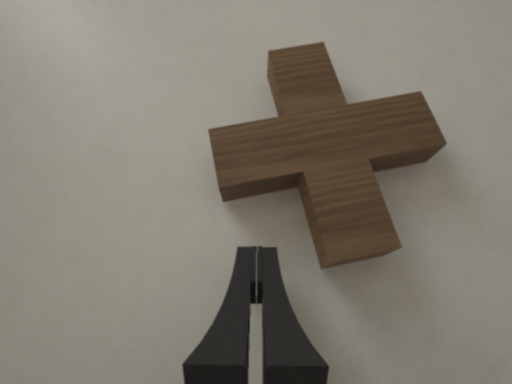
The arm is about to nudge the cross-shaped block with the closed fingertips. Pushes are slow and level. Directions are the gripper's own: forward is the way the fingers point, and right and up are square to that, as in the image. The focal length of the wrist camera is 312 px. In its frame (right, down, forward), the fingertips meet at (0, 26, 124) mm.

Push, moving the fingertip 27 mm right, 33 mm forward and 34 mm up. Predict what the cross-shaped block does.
It slides along with almost no turn.

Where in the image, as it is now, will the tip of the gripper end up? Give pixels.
(316, 150)

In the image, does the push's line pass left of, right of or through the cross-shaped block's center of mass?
Through it
